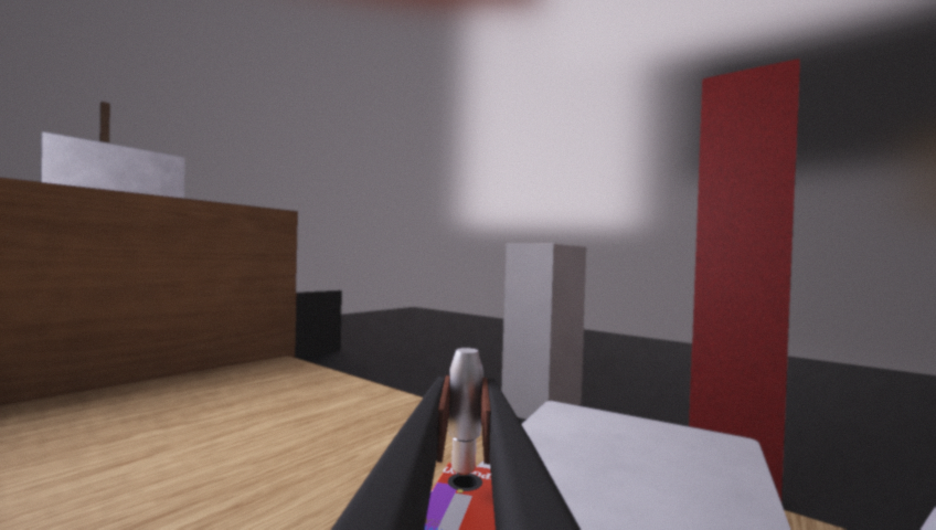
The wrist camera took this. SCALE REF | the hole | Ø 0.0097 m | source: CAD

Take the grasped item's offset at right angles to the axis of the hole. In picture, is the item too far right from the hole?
No

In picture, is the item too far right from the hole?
No

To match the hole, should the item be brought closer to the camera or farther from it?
Farther

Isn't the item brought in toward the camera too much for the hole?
Yes

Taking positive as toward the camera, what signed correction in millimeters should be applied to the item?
-6 mm
